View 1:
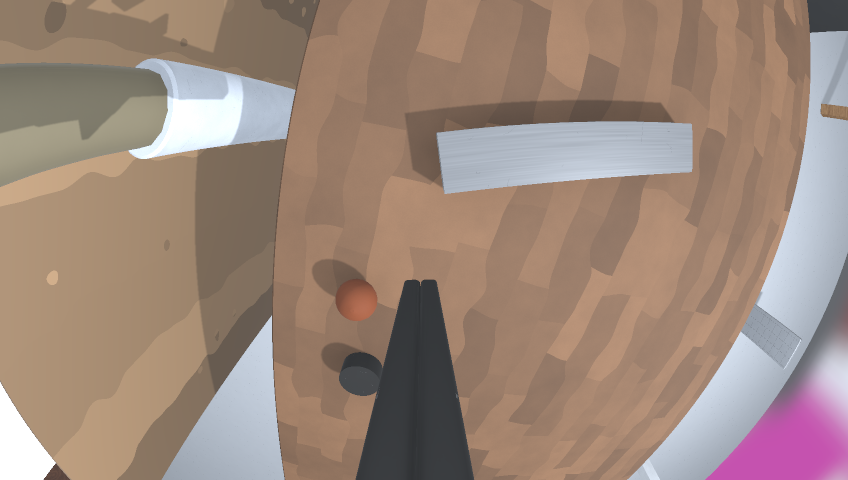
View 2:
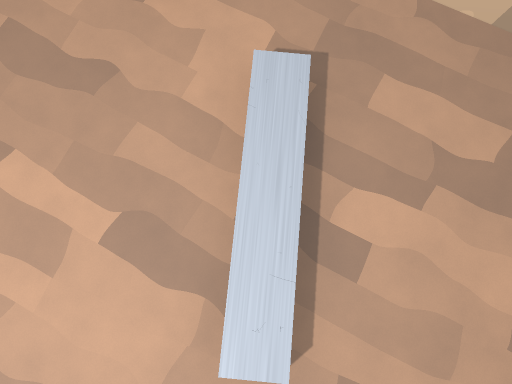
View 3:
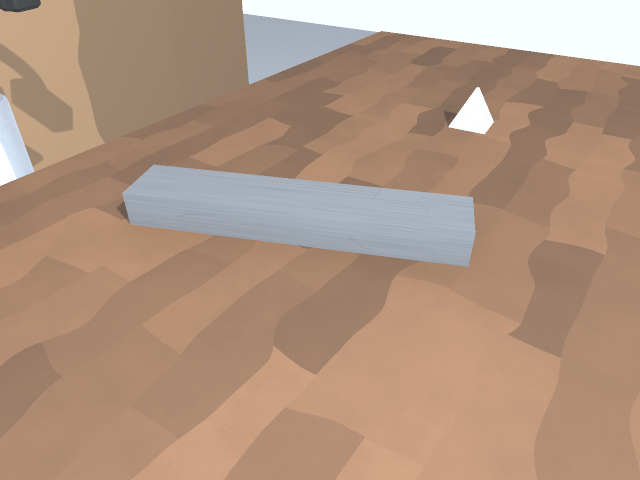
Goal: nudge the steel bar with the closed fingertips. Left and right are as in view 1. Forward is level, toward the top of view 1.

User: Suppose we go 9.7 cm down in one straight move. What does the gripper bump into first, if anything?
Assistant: Nothing
